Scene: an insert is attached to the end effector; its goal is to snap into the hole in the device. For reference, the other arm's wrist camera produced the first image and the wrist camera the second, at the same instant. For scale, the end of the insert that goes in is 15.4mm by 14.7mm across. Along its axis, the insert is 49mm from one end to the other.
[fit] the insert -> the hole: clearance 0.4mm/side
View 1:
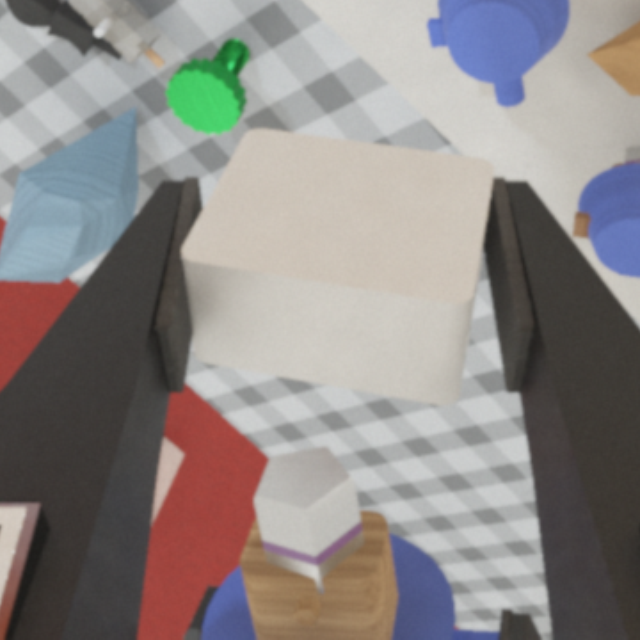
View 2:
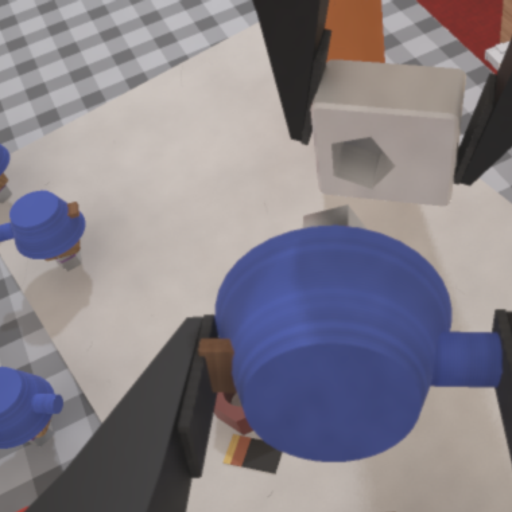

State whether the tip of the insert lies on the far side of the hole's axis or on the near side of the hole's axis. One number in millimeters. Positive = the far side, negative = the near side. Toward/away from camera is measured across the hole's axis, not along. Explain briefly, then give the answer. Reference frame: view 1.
View 1: tip at (302, 475), hole at (308, 295)
View 2: tip at (335, 234), hole at (360, 162)
Let g be the gap along the axis, d the offset away from view 1's camera, and s the offset to the right in view 1
s ≈ -1.6 mm
In view 1 it looks 27.6 mm out along the axis: 0.72 g - 0.69 d - 0.01 s = 27.6
In view 2 it looks 15.5 mm out along the axis: 0.67 g + 0.74 d + 0.03 s = 15.5
Solving: g = 31.3 mm, d = -7.3 mm
Answer: -7.3
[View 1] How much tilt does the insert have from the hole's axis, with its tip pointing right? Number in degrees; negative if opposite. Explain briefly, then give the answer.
Tip at (302, 475)
30 mm back along its center line: (329, 620)
If it were straight, that would be at (305, 580)
The difference has a component of 22.7 px right
At about 5.9 px/mm, that's 22.7 / 5.9 = 3.8 mm
Its tail end leans asin(3.8 / 30) = 7° that way, so its tip points left
Answer: -7
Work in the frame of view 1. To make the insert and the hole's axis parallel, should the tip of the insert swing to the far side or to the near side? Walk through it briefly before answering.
Tip at (302, 475)
30 mm back along its center line: (329, 620)
If it were straight, that would be at (305, 580)
The difference has a component of 44.9 px to the near side
At about 5.59 px/mm, that's 44.9 / 5.59 = 8.0 mm
Its tail end leans asin(8.0 / 30) = 15° that way, so its tip points to the far side
Answer: near side
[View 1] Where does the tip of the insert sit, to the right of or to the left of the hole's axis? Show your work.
Tip at (302, 475), hole at (308, 295)
Gap along the axis ≈ 31.3 mm
Pushed straight in, it lands at (298, 332)
Its miss has a component of 11.5 px left
Scale that way ≈ 7.4 px/mm
Offset = 11.5 / 7.4 = 1.6 mm
Answer: left
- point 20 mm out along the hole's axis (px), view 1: (310, 390)
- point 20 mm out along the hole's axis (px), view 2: (345, 220)
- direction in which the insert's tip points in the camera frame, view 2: [0.00, -0.65, 0.76]
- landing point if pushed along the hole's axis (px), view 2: (361, 139)
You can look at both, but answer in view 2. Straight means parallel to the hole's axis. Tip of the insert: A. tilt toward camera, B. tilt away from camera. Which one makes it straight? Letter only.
A
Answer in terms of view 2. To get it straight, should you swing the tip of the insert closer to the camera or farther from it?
closer
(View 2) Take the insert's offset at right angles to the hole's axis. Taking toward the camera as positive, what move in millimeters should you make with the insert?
-7.2 mm
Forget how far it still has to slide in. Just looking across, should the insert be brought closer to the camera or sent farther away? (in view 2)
farther away
